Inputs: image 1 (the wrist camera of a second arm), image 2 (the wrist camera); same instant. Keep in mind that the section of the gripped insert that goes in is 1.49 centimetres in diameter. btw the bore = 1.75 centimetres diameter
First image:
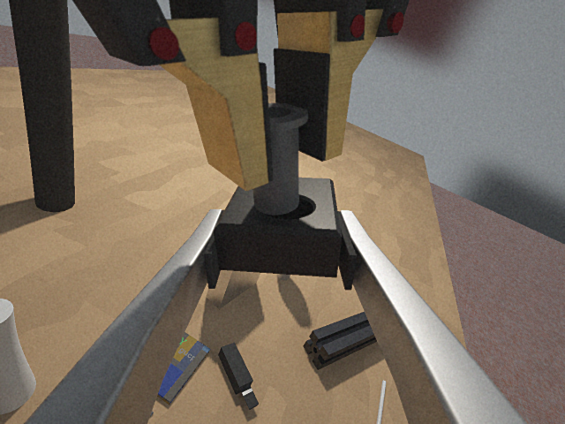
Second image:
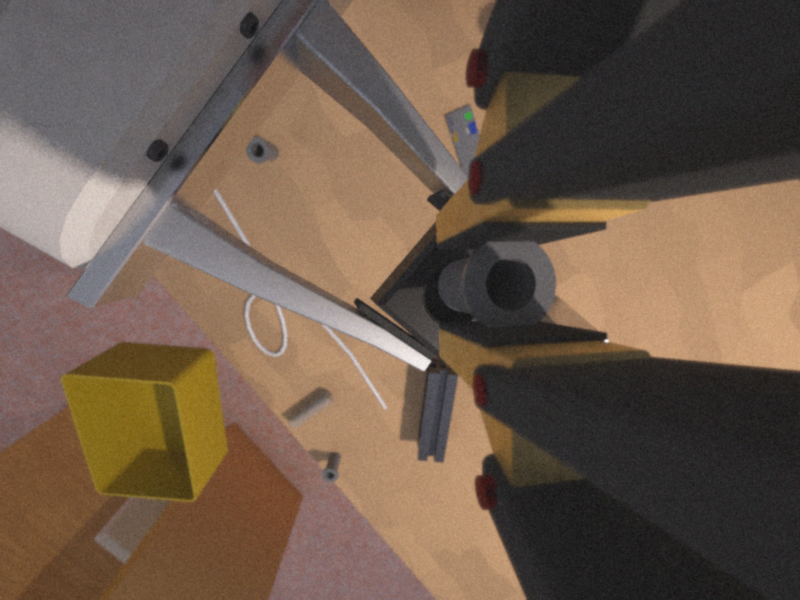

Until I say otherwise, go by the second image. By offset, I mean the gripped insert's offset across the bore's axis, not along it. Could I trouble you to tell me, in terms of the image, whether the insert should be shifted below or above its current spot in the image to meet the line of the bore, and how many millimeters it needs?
Below, 3.3 mm

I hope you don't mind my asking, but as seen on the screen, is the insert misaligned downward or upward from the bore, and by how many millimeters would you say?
Upward, 3.3 mm

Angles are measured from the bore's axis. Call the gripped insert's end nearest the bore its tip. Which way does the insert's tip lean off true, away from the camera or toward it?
Away

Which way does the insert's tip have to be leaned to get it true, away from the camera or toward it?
Toward

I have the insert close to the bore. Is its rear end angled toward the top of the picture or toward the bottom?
Top

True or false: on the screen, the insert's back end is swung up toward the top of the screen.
True

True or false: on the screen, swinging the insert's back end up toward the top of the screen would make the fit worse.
True

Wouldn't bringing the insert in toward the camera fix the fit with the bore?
Yes
